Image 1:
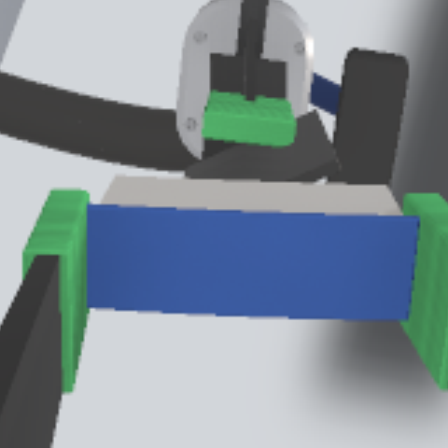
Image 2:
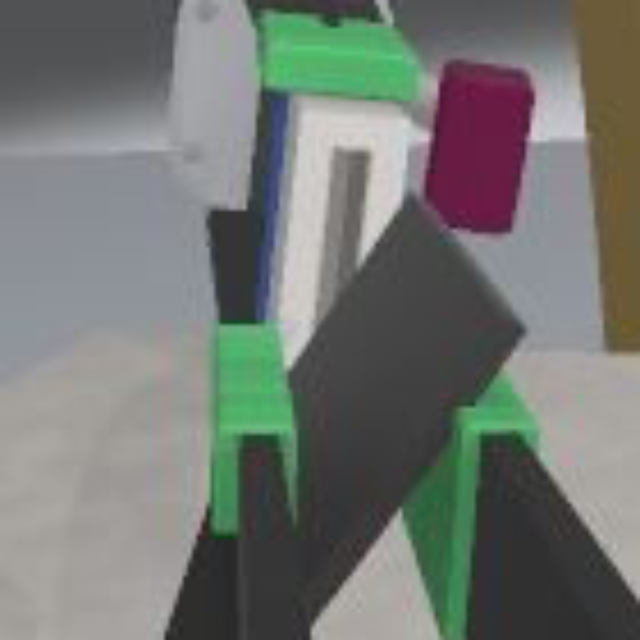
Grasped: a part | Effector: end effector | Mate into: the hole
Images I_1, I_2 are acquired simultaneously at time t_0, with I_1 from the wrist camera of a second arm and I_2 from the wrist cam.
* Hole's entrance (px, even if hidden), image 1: (249, 219)
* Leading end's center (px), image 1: (254, 202)
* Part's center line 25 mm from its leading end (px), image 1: (253, 171)
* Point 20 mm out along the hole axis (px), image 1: (249, 189)
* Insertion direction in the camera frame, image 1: [-0.09, 0.16, -0.98]
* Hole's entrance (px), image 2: (335, 298)
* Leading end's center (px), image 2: (332, 325)
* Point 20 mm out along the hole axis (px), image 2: (350, 341)
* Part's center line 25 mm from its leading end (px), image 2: (352, 392)
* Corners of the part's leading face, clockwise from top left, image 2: (410, 190), (429, 202), (256, 454), (237, 443)
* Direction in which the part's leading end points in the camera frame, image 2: [0.02, -0.15, 0.99]
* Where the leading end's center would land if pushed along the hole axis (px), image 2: (320, 288)
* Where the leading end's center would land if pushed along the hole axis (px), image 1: (255, 230)
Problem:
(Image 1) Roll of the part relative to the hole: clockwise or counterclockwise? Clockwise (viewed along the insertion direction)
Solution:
Clockwise
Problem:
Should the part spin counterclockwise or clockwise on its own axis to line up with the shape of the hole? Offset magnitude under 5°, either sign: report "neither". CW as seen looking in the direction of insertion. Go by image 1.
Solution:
Counterclockwise
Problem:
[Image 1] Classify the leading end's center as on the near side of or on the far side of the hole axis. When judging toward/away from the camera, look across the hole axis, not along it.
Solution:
Far side
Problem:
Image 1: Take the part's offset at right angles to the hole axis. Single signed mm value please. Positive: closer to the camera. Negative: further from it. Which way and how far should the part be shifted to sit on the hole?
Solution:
2.2
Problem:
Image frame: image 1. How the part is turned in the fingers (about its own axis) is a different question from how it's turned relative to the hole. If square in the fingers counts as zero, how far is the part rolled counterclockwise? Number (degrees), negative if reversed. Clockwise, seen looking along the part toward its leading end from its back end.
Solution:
-32
